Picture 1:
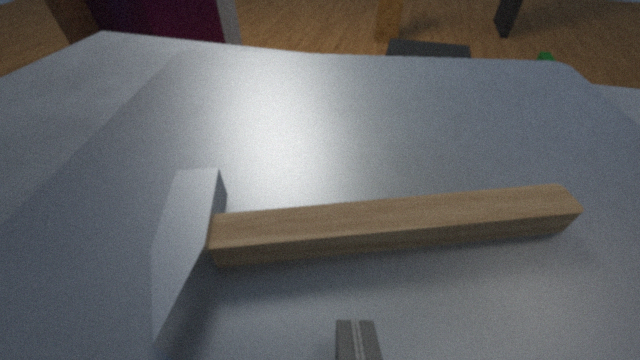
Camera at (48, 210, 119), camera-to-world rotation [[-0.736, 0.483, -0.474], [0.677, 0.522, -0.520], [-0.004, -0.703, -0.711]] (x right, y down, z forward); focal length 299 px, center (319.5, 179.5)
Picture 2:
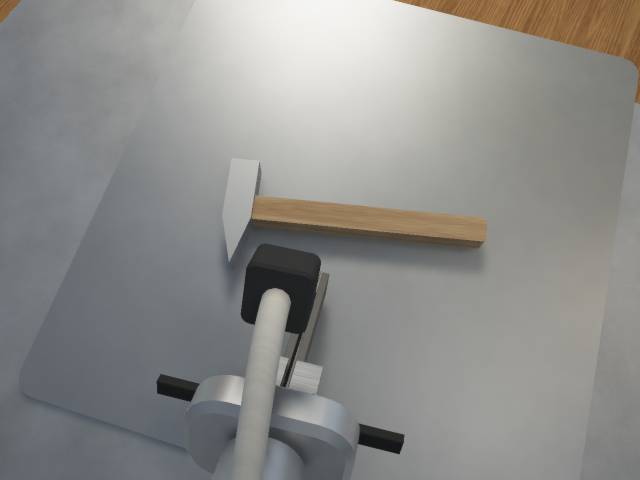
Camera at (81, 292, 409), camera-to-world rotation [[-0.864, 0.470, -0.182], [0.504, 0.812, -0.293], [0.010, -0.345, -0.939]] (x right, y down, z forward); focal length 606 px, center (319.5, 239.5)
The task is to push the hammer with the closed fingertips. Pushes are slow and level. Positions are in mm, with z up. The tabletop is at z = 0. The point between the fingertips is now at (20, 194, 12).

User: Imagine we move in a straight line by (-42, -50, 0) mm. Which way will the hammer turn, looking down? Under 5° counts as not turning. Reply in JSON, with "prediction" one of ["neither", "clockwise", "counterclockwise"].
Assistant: {"prediction": "counterclockwise"}
